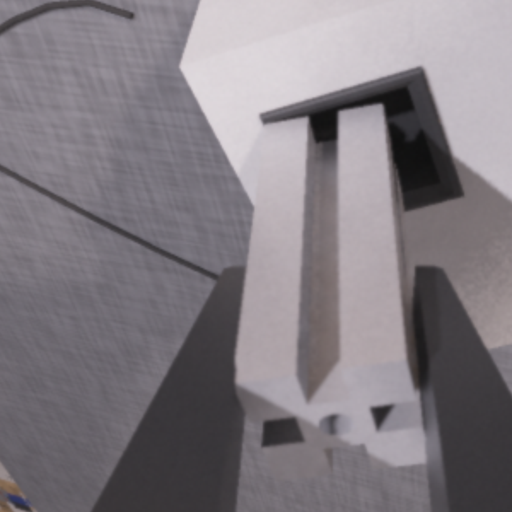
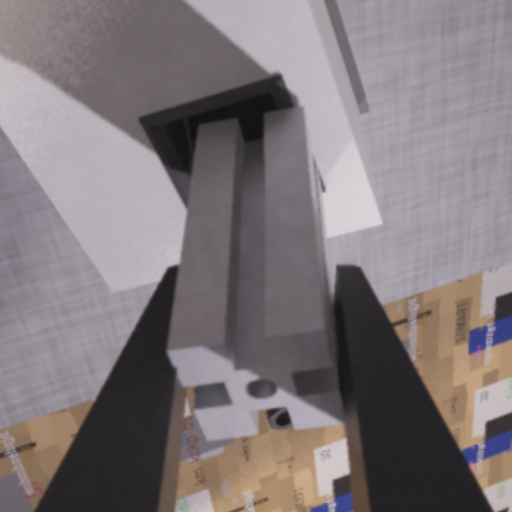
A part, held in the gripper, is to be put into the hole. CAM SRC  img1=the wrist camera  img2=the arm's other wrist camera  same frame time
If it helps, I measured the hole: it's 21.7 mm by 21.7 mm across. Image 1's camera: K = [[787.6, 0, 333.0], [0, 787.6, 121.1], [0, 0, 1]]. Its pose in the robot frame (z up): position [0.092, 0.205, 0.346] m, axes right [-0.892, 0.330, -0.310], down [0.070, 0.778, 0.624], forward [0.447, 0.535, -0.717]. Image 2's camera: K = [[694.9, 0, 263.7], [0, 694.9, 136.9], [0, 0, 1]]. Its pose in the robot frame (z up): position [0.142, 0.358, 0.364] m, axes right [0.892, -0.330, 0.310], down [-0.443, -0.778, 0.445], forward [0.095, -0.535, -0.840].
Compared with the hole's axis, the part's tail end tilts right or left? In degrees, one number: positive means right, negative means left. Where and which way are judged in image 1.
0
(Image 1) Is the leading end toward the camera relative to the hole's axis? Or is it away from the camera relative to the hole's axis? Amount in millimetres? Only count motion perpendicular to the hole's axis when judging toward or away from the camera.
0.1 mm away
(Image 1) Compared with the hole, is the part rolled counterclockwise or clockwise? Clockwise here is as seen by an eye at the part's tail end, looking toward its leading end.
clockwise
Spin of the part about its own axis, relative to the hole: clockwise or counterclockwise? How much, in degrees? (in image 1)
7° clockwise
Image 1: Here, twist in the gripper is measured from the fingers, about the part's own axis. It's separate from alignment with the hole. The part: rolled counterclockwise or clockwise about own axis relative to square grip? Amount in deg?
12° counterclockwise
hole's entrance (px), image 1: [365, 159]
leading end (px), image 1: [335, 161]
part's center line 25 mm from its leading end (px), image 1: [336, 264]
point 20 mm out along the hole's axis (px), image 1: [369, 238]
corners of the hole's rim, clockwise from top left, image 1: [284, 127], [408, 91], [442, 189], [327, 219]
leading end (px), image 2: [262, 158]
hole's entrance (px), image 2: [235, 158]
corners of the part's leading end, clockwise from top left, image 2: [198, 124], [303, 105], [321, 189], [224, 205]
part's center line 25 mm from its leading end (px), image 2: [261, 248]
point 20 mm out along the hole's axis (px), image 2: [231, 228]
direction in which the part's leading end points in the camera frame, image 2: [0.00, -0.57, 0.82]
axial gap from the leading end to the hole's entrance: 0.1 mm
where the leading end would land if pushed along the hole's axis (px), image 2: [262, 157]
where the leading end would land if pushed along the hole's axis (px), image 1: [335, 160]
